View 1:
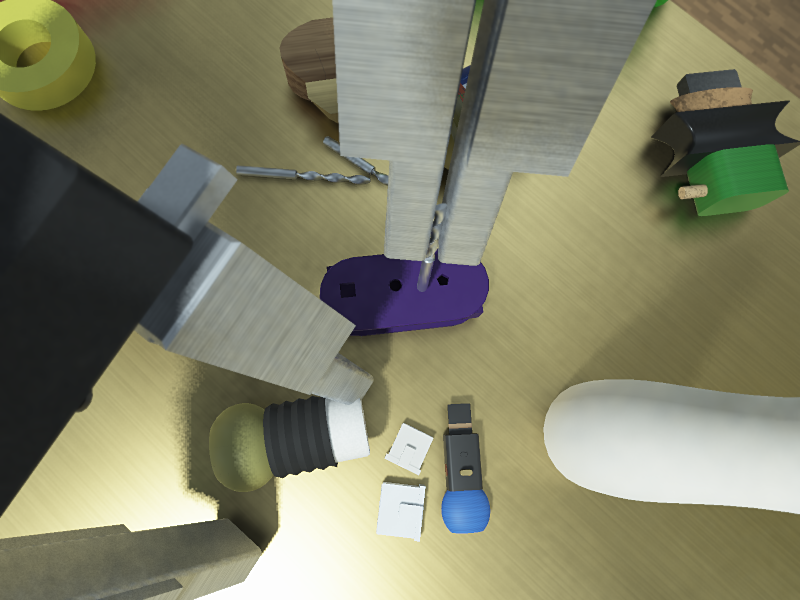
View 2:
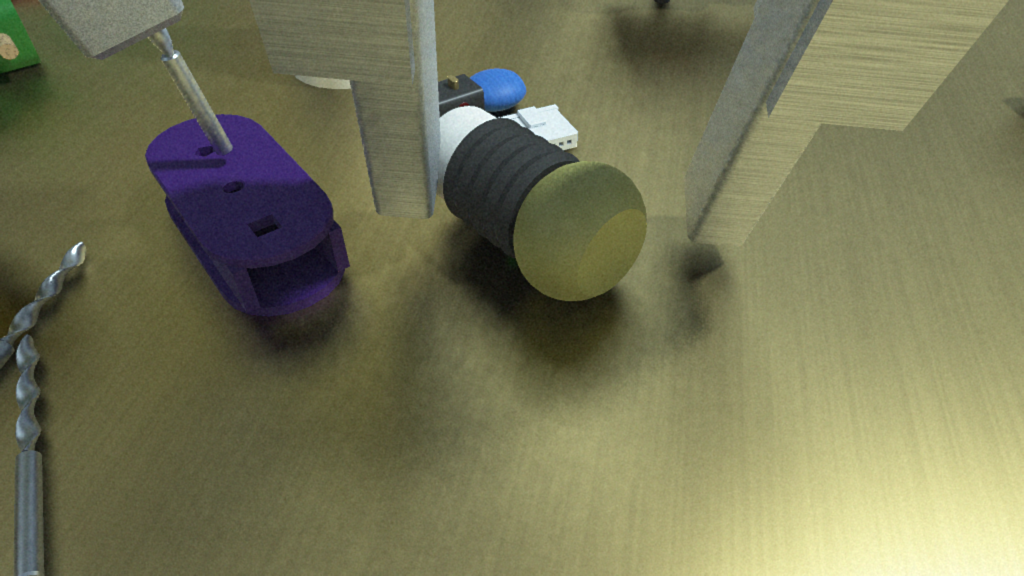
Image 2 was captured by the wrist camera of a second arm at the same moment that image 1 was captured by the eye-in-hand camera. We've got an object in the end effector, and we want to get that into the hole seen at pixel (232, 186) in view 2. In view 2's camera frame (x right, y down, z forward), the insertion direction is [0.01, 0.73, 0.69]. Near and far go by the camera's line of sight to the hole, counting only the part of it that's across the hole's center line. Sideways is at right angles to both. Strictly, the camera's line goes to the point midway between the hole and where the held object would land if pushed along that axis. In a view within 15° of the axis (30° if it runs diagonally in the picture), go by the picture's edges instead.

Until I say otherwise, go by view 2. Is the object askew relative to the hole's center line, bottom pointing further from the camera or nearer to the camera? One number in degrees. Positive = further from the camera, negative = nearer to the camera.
0
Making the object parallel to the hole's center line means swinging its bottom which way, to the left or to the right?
Left
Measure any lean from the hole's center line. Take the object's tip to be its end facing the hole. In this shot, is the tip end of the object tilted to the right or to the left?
It's tilted to the right.
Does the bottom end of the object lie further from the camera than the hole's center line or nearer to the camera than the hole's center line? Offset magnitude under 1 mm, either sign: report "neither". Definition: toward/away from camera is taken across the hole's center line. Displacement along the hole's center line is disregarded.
Further
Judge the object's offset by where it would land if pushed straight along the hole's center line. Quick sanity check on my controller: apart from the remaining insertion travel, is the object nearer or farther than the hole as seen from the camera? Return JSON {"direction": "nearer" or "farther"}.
{"direction": "farther"}
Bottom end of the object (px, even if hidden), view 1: [422, 287]
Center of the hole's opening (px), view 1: [395, 284]
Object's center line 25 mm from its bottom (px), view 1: [428, 258]
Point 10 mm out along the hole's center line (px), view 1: [396, 278]
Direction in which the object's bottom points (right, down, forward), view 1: [-0.05, 0.37, 0.93]
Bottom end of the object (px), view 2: [225, 151]
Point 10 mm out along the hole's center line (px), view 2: [220, 148]
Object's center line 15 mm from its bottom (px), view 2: [194, 97]
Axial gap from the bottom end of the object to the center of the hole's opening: 3.4 mm
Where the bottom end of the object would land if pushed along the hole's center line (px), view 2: [229, 163]
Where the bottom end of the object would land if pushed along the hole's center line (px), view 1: [421, 289]
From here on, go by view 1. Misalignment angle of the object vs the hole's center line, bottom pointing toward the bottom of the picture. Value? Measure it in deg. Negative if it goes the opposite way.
10
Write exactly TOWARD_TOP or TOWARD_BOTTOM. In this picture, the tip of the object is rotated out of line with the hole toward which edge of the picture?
TOWARD_BOTTOM
